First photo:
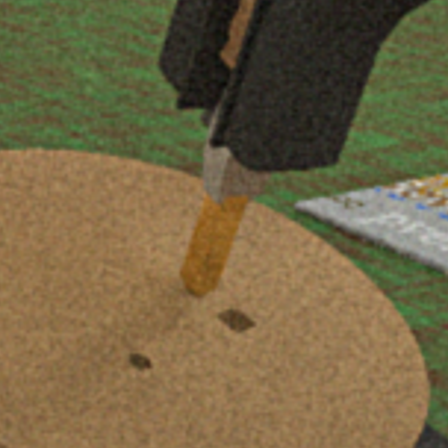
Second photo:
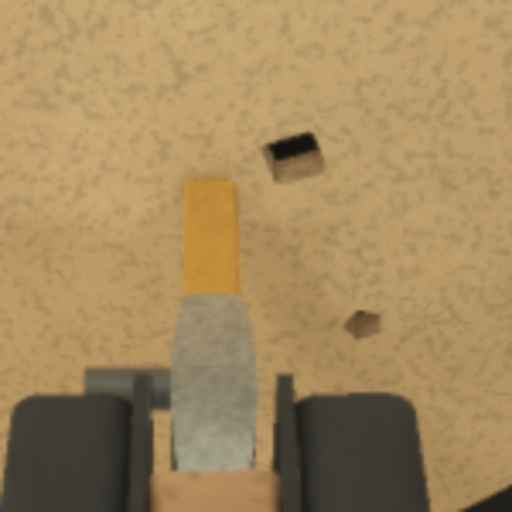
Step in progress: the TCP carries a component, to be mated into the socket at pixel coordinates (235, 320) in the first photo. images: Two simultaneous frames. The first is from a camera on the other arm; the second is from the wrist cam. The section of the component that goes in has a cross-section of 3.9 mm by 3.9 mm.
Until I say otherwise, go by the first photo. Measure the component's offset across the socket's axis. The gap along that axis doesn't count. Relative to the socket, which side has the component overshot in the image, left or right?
Left
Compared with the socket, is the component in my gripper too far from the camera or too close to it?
It's too far from the camera.
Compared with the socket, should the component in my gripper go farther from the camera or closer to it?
It should go closer to the camera.
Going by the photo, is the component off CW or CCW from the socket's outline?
It's off 20° CW.
